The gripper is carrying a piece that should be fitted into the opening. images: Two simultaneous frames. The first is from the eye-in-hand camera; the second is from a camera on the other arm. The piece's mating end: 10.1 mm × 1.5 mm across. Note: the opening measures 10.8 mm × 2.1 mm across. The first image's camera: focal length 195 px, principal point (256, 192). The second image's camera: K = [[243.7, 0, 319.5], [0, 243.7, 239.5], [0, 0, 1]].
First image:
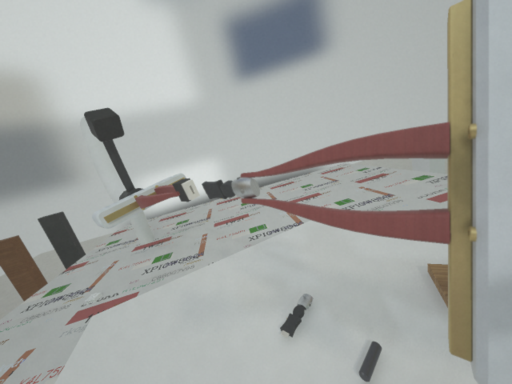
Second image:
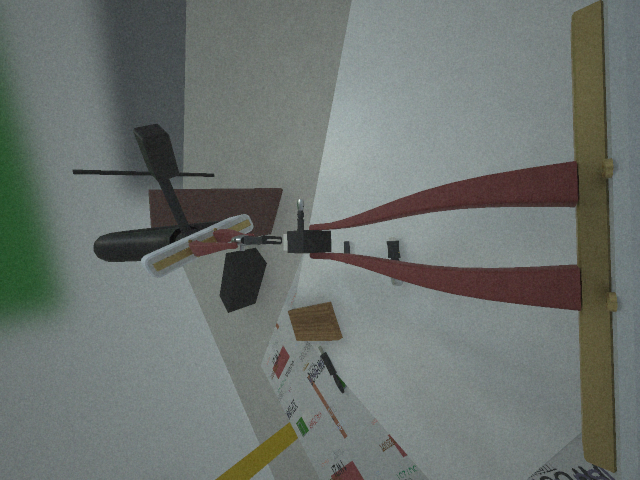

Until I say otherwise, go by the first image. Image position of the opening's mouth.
(192, 189)

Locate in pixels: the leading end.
(205, 190)

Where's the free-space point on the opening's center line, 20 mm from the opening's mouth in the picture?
(202, 189)

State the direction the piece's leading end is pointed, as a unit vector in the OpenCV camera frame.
[-0.72, 0.03, 0.69]

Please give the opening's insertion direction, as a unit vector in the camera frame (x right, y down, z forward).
[-0.74, 0.00, 0.67]

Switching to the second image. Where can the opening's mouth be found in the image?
(295, 241)

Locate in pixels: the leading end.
(276, 240)

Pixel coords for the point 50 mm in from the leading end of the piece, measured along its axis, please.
(246, 240)

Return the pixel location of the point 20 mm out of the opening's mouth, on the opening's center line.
(280, 242)

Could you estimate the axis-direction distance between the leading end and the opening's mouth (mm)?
26.7 mm

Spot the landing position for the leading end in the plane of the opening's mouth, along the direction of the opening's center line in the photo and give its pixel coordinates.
(295, 239)

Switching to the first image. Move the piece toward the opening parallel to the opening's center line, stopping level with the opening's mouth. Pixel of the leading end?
(191, 190)

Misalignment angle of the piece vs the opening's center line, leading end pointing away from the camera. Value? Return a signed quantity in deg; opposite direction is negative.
1

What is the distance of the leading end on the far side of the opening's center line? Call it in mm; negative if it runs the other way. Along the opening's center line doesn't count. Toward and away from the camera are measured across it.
-1.5

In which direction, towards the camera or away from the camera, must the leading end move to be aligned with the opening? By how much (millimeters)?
Away, 1.5 mm

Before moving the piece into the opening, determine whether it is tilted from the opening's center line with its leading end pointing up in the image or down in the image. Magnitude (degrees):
Down, 1°

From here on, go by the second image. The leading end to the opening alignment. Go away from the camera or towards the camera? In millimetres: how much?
Towards, 0.1 mm
